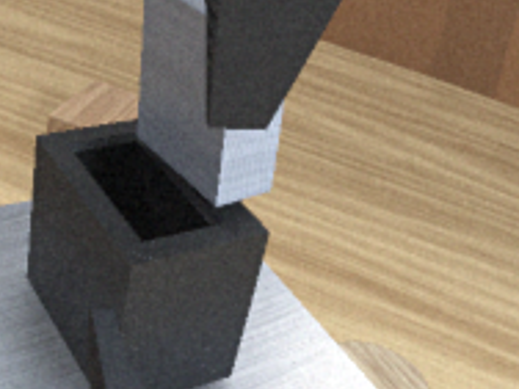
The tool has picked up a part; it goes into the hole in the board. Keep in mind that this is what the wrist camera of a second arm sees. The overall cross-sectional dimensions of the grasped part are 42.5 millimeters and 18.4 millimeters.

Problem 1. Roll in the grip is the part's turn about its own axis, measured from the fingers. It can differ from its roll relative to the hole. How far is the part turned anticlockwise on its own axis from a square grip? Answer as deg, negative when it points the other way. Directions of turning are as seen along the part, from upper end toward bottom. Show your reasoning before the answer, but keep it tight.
Across its bottom, its midline runs from (175, 170) to (226, 156)
Square in the fingers, that would run from (171, 163) to (230, 162)
So it's rolled about 23° anticlockwise
Final answer: 23
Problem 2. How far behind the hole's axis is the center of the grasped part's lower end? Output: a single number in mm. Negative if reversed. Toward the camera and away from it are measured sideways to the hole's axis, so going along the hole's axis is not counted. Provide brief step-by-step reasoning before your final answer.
Bottom at (201, 163), hole at (140, 181)
Gap along the axis ≈ 3.2 mm
Pushed straight in, it lands at (199, 172)
Its miss has a component of 18.4 px away from the viewer
Scale that way ≈ 1.94 px/mm
Offset = 18.4 / 1.94 = 9.5 mm
Final answer: 9.5
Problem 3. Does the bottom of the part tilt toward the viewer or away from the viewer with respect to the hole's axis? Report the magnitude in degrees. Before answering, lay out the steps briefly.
If it were straight, the part would be seen about 58° from end-on
It's seen about 60° from end-on
Its upper end leans 60 - 58 = 2° away from the viewer, so its bottom points toward the viewer
Final answer: toward, 2 degrees
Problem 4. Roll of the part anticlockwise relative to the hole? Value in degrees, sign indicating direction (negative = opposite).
3
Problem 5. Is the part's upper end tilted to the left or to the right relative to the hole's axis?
left
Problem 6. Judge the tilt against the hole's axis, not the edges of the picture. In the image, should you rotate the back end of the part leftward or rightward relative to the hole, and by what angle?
Rightward, 4°
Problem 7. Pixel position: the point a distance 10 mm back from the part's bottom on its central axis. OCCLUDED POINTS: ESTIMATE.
(204, 132)
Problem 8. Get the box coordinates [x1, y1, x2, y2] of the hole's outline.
[73, 135, 213, 236]
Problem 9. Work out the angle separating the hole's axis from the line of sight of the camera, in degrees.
56 degrees
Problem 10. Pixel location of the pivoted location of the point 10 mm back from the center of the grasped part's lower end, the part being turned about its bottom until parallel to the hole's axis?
(206, 133)
